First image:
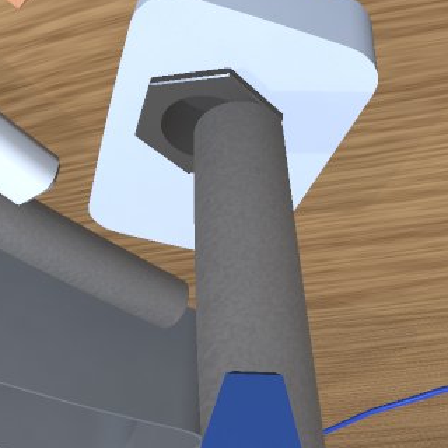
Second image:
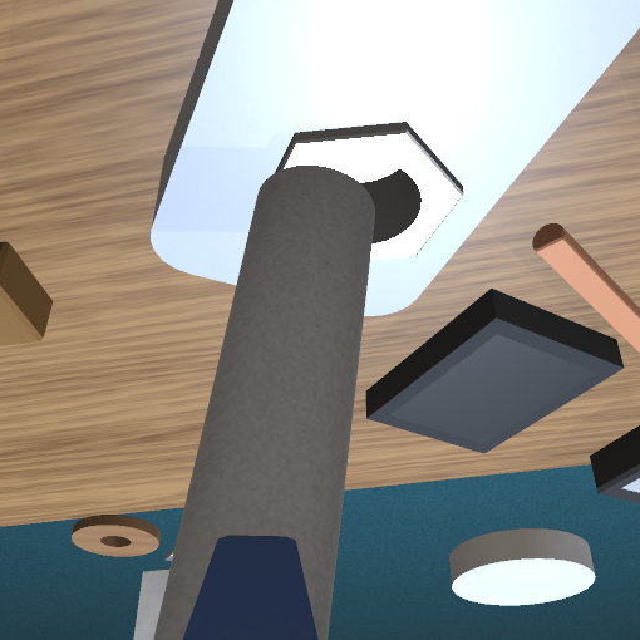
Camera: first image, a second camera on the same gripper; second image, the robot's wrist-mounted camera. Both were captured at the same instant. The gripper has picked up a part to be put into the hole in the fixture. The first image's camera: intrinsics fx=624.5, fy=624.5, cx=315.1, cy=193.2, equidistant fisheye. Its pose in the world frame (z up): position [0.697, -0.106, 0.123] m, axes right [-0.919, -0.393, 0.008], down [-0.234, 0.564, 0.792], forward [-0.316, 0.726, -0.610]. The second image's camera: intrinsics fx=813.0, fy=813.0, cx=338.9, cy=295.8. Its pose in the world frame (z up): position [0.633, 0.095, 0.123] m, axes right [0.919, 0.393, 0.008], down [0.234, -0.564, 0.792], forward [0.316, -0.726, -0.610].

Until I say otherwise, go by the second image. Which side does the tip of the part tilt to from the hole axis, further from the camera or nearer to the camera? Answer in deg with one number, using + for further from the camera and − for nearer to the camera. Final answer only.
-0.8

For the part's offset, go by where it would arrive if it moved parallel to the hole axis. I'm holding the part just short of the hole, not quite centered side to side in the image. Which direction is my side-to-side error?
Leftward.

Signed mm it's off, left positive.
7.8 mm

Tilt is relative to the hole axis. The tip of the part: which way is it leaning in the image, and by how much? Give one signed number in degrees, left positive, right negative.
-6.7°
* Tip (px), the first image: (238, 134)
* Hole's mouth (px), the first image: (206, 128)
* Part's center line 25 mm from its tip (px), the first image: (244, 220)
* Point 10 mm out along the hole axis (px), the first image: (201, 161)
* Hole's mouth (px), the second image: (360, 204)
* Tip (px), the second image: (316, 208)
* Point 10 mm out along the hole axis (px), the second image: (361, 247)
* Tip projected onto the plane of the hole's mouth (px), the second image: (316, 203)
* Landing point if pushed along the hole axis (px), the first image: (239, 129)

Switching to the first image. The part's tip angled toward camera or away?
away

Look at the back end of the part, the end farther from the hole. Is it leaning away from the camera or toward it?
Toward it
